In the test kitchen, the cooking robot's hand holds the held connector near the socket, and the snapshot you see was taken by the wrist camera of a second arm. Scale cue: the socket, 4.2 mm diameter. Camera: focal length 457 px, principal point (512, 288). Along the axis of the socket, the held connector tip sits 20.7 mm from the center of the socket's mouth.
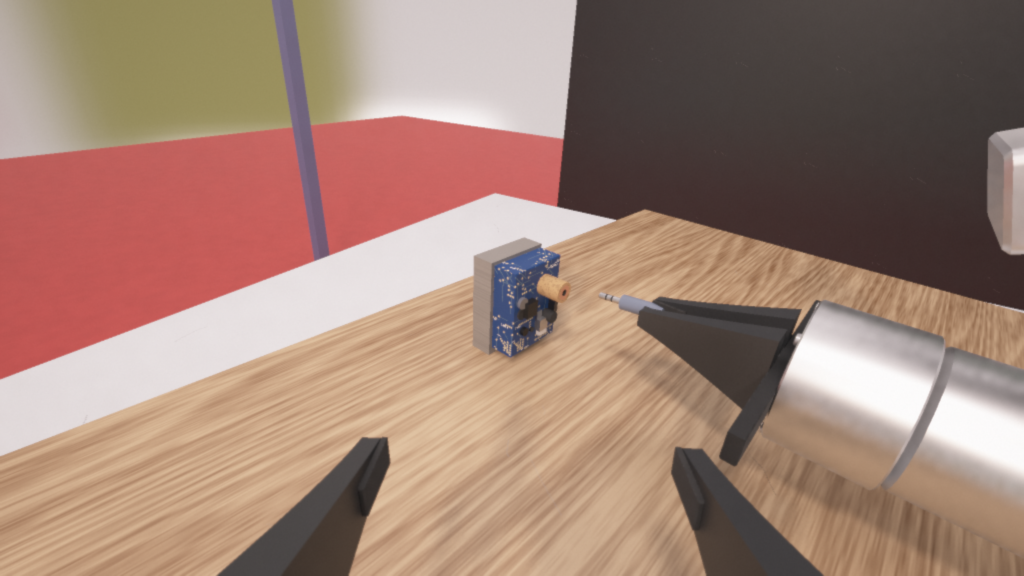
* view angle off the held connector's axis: 62 deg
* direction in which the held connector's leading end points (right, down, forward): [-0.74, -0.25, 0.63]
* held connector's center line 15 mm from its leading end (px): (624, 302)
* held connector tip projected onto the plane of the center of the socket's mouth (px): (569, 282)
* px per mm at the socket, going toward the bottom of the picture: 1.7
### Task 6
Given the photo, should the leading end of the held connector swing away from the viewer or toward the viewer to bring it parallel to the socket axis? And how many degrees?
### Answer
toward, 3 deg
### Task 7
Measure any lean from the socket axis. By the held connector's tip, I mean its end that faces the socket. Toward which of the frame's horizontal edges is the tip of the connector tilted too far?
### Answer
Toward the bottom edge
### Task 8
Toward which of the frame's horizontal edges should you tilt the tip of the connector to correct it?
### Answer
Toward the top edge
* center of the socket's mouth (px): (564, 292)
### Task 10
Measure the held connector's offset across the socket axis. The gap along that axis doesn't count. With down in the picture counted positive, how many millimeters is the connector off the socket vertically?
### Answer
-6.5 mm
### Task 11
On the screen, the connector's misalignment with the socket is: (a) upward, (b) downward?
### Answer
(a) upward
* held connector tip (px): (599, 295)
